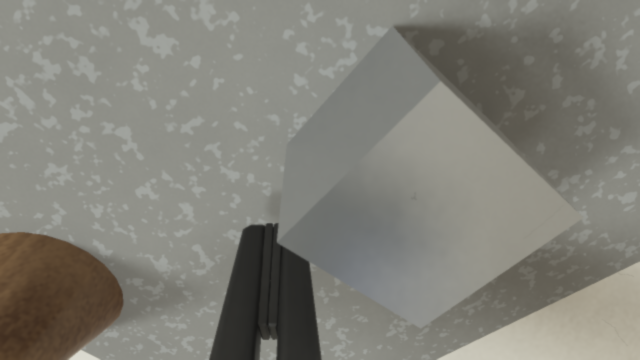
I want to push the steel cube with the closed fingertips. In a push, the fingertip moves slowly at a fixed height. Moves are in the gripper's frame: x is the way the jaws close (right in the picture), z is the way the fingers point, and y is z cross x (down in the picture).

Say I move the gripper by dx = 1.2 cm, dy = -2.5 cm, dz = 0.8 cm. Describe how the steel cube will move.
It slides, and turns clockwise by about 30° (seen from above).

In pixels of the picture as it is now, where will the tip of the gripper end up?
(320, 144)

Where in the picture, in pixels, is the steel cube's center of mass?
(406, 174)
